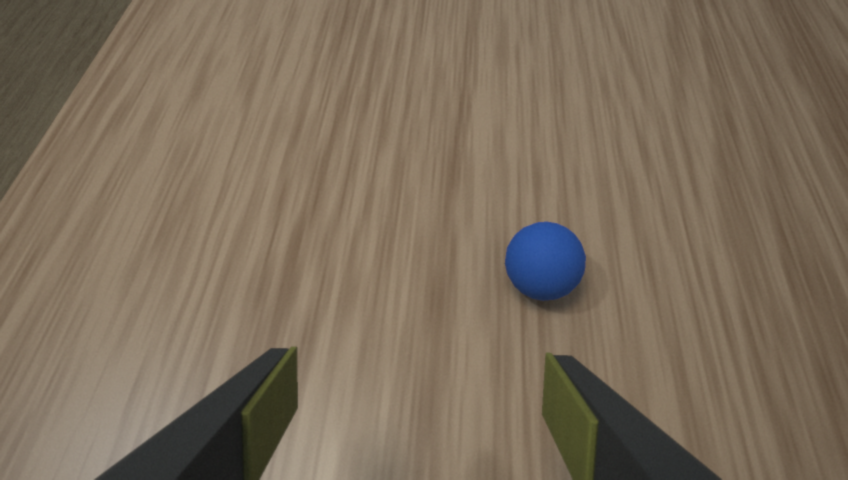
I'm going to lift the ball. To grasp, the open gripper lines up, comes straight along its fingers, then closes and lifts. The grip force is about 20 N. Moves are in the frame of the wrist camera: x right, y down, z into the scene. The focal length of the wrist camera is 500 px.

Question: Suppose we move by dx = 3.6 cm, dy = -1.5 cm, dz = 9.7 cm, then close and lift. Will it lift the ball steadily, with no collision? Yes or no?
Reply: No

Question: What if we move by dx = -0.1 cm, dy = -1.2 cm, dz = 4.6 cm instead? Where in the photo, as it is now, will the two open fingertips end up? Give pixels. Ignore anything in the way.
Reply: (328, 306) and (509, 310)

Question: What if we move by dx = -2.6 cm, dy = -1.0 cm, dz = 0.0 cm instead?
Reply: (196, 337) and (441, 343)

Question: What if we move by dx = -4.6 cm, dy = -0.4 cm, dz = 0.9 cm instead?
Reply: (139, 352) and (369, 358)

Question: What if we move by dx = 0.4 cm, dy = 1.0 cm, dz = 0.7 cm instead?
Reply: (318, 405) and (550, 411)

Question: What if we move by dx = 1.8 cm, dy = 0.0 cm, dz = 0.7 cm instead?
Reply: (371, 370) and (604, 376)

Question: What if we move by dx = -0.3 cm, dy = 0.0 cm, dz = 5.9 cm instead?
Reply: (330, 334) and (498, 338)
